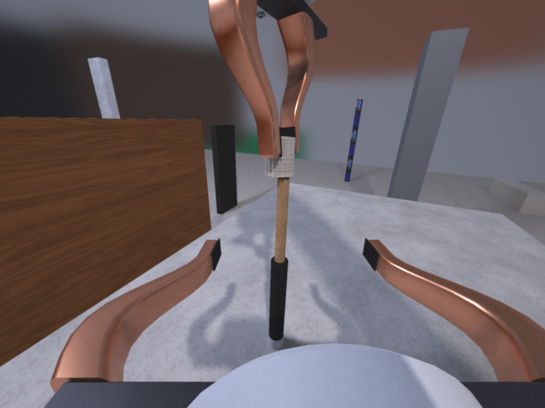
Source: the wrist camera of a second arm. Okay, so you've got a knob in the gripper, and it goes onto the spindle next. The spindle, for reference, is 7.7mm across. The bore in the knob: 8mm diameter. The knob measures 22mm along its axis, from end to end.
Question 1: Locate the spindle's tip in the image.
[283, 177]
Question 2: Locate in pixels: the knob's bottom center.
[279, 173]
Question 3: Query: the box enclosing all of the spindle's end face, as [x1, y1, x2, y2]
[277, 176, 289, 179]
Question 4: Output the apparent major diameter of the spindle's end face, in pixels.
12 px
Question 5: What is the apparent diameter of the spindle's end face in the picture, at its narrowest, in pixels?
3 px
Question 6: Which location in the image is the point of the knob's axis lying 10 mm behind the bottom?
[279, 157]
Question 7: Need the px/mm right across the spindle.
1.6
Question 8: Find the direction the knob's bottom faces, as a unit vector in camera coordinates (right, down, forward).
[-0.03, 0.93, 0.37]
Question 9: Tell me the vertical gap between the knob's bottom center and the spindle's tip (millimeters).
2 mm
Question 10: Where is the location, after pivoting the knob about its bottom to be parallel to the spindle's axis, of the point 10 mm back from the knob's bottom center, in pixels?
[279, 157]
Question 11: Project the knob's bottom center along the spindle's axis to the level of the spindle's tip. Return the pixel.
[279, 177]
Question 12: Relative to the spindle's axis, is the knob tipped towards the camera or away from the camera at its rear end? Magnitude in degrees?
0.0°
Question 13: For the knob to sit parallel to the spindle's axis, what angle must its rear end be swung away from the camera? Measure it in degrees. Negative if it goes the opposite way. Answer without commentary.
0.0
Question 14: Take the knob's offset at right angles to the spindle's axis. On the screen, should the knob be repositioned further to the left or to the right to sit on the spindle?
It should be repositioned further to the right.
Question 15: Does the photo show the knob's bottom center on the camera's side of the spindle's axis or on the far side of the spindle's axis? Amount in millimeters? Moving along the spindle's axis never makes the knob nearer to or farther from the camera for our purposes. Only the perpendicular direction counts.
Hard to tell from this view: somewhere between 2 mm to the camera's side and 9 mm to the far side. I'd look again from closer, or from another side.
